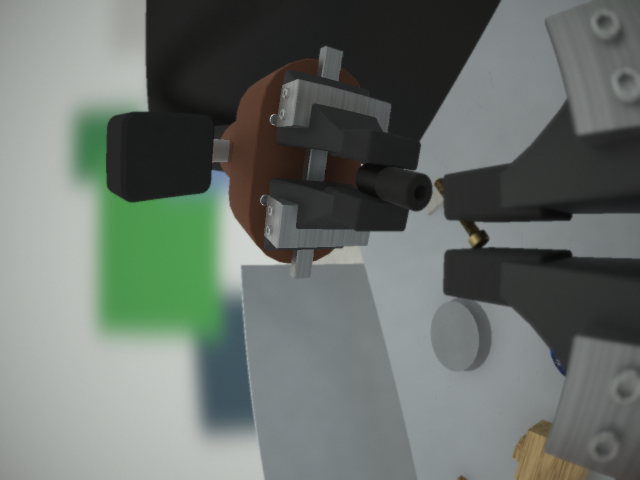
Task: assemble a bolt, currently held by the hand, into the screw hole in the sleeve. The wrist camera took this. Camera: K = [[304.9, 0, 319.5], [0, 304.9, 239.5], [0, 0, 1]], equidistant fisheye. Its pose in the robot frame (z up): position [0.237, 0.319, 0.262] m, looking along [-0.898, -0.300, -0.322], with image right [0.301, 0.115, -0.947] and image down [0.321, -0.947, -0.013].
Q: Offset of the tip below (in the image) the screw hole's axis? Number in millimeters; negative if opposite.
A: -4.0
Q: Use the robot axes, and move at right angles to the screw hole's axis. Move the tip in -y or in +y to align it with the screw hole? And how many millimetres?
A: -y, 4.0 mm
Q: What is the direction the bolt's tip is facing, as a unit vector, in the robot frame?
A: [-0.82, 0.55, 0.14]
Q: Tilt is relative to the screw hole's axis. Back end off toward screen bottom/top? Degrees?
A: Toward screen bottom, 33°
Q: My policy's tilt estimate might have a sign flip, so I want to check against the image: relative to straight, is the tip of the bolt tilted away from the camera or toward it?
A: The tip is tilted toward the camera.
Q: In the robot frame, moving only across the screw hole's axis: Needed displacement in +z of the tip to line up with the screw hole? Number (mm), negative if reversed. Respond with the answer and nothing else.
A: 0.1
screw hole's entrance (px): [420, 192]
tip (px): [438, 181]
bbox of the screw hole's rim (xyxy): [414, 184, 426, 201]
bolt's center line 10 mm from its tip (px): [459, 211]
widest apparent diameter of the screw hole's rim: 17 px
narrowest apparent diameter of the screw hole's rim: 12 px
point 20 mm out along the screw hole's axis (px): [482, 212]
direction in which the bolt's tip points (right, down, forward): [-0.32, -0.79, 0.53]
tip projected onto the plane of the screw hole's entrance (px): [423, 177]
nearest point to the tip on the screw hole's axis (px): [435, 197]
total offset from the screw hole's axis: 4.0 mm
